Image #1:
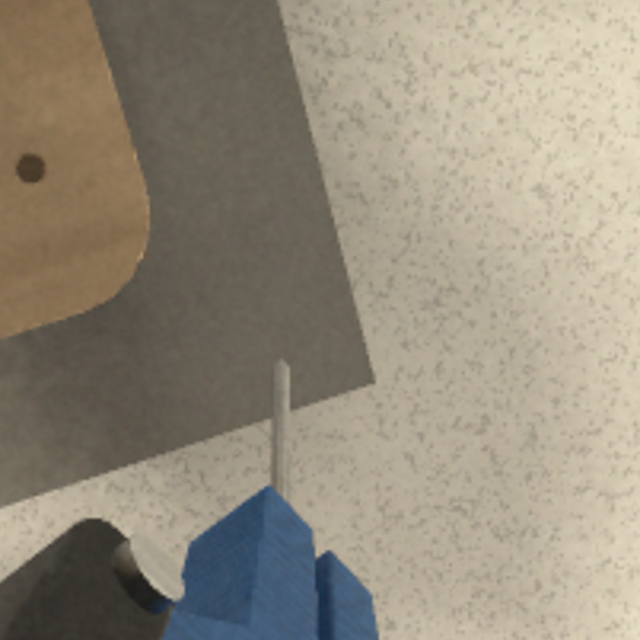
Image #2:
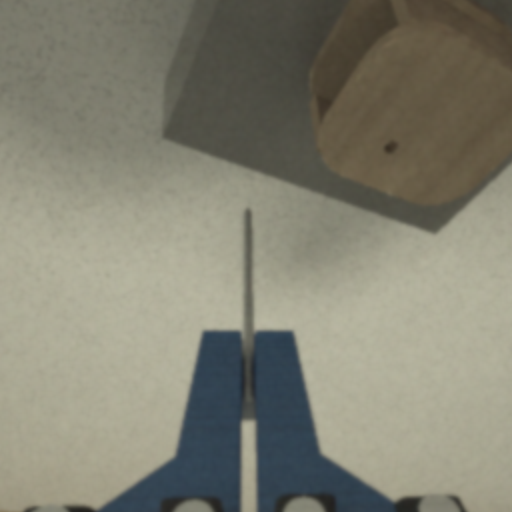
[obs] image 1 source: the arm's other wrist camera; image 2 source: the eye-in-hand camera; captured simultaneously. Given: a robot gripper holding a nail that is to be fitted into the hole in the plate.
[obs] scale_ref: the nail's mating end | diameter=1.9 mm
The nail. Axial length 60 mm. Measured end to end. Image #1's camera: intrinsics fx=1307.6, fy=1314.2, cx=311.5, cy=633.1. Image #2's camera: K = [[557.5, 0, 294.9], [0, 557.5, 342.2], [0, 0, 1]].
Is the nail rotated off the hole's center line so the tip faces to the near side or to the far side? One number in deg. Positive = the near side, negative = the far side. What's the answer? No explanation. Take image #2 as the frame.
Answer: -16.9
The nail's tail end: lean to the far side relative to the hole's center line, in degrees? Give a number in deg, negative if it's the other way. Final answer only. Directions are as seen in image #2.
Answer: -16.9
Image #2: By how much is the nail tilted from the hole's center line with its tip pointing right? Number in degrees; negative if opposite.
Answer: -1.4
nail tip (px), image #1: (281, 360)
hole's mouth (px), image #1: (30, 169)
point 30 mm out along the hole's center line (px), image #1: (36, 181)
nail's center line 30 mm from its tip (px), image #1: (280, 479)
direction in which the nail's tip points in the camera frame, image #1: [-0.02, -0.56, 0.83]
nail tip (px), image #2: (247, 207)
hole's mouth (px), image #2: (391, 147)
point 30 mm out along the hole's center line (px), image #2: (417, 247)
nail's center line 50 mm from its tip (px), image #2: (248, 362)
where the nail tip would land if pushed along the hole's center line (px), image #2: (245, 172)
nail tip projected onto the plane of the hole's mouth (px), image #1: (263, 345)
